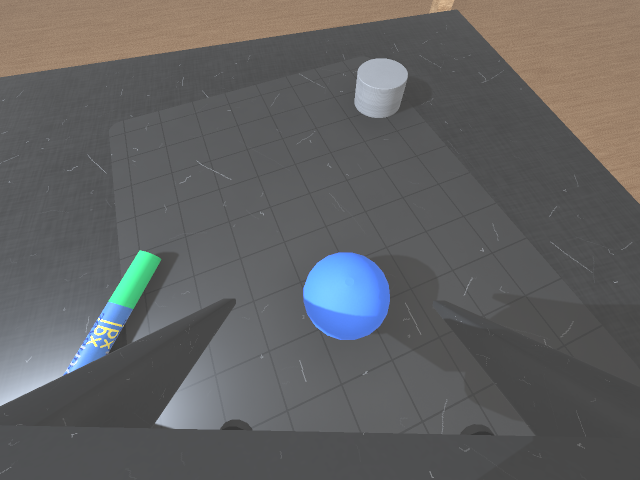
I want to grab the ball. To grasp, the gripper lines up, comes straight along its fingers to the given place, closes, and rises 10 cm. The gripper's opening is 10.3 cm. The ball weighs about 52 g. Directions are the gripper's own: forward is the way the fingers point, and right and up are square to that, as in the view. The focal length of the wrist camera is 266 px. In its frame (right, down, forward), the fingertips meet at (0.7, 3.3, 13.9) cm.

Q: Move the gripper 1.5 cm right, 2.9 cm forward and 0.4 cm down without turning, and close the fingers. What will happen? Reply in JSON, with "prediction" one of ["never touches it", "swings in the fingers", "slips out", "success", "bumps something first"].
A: {"prediction": "success"}

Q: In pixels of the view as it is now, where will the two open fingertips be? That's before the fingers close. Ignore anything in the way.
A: (274, 290) and (437, 291)

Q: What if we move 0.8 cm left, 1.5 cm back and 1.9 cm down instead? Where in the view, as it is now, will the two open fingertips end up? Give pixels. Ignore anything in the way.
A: (211, 351) and (426, 354)

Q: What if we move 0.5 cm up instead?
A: (235, 292) and (433, 294)

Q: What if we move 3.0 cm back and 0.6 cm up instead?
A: (210, 314) and (463, 317)

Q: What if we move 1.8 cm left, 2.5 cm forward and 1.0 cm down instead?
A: (221, 300) and (387, 302)
